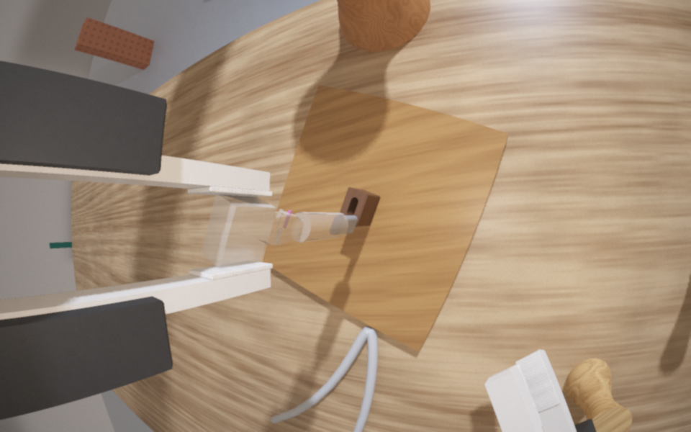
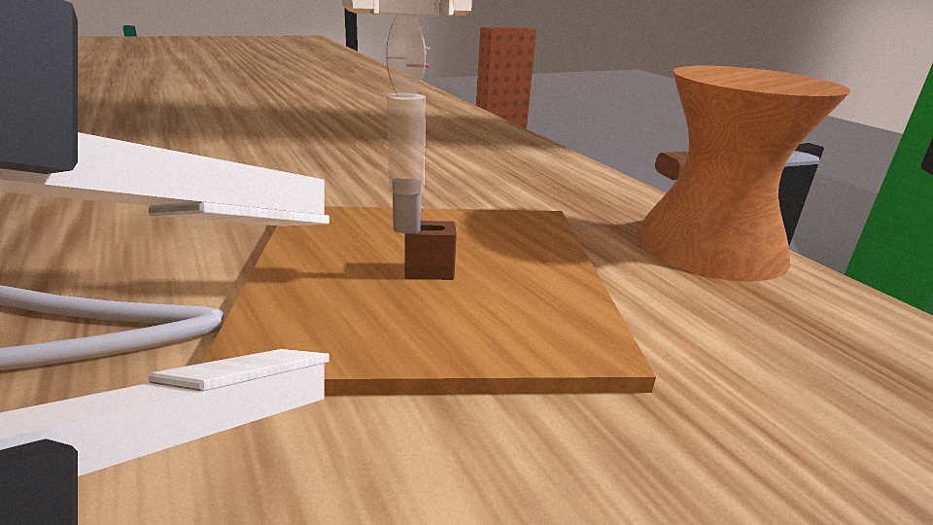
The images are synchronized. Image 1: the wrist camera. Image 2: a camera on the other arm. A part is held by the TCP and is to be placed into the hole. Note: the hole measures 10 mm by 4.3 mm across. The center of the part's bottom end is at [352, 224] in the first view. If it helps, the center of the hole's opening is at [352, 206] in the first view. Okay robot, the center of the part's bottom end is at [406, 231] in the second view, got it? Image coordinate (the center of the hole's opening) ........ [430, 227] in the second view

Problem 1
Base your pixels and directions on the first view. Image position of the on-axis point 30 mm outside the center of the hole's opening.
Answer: [321, 204]
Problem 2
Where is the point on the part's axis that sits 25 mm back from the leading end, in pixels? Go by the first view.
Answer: [327, 225]
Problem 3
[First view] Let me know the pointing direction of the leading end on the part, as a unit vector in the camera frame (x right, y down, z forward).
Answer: [0.47, 0.00, 0.88]
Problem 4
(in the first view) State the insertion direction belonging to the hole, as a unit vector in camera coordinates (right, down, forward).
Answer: [0.46, 0.00, 0.89]
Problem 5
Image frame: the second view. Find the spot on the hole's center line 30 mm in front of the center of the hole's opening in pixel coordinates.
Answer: [432, 143]
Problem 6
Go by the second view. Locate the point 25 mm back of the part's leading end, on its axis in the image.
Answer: [406, 160]
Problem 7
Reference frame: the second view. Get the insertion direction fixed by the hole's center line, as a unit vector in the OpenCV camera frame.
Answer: [-0.05, 0.88, 0.47]
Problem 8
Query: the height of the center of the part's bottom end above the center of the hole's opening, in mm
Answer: 0
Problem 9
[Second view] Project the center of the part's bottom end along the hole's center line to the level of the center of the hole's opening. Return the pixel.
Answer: [406, 231]
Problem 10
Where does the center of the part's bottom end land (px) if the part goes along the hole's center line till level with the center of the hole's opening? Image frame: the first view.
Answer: [353, 224]
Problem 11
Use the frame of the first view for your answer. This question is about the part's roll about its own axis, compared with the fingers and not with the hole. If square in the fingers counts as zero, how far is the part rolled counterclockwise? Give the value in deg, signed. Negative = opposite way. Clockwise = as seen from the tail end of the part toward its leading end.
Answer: -24
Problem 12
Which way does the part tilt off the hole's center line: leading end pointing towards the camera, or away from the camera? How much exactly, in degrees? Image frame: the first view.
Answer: 0°
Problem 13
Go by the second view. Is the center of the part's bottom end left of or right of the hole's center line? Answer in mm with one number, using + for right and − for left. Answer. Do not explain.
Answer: -8
